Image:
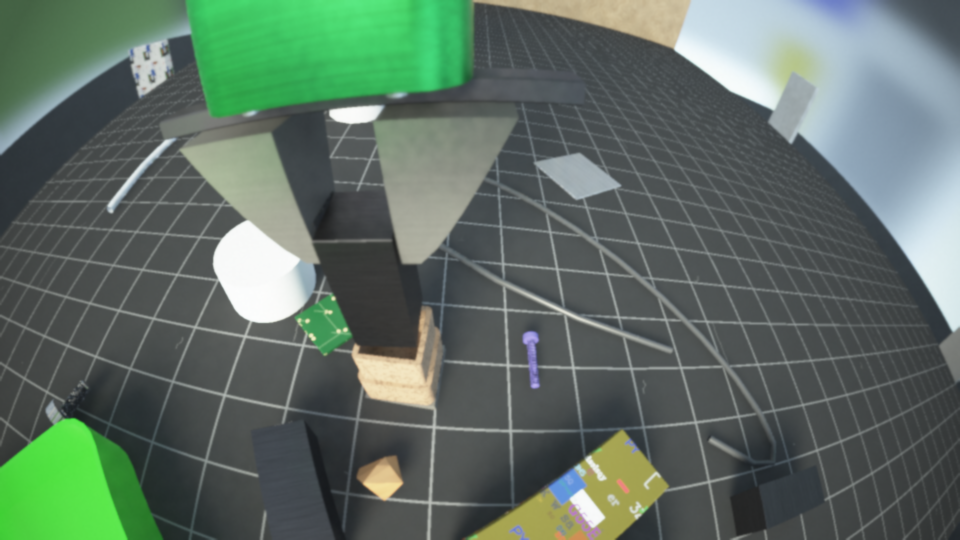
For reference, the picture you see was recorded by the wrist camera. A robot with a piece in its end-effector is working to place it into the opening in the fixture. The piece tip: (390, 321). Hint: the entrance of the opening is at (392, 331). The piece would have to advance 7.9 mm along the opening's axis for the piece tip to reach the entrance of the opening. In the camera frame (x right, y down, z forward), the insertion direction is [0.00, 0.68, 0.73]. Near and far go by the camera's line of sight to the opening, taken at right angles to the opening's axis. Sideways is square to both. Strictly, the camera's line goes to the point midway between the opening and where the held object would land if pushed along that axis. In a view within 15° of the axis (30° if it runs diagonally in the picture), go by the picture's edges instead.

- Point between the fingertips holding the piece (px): (369, 245)
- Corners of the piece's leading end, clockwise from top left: (367, 297), (422, 298), (417, 348), (356, 345)
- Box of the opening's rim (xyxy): [357, 305, 426, 360]
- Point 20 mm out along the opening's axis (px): (382, 300)
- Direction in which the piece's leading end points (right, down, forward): [0.00, 0.68, 0.73]
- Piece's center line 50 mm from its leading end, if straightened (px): (360, 217)
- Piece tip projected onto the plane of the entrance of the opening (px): (394, 333)

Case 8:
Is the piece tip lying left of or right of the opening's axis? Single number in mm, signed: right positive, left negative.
0.5

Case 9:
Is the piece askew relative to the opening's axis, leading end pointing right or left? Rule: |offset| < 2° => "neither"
neither

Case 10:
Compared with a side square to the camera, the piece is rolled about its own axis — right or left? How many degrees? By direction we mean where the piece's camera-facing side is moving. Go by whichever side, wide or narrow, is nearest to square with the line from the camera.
Left, 22°

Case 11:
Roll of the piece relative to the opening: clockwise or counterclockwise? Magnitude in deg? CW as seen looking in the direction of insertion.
Counterclockwise, 5°

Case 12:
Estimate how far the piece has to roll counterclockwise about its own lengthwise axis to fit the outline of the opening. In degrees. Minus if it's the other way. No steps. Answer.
-5
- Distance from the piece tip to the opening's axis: 1.0 mm
